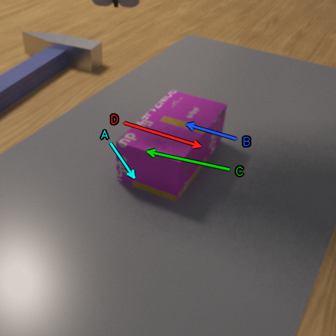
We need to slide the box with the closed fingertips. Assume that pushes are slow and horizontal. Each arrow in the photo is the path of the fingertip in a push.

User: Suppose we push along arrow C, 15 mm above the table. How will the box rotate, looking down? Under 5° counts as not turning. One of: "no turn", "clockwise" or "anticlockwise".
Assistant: clockwise
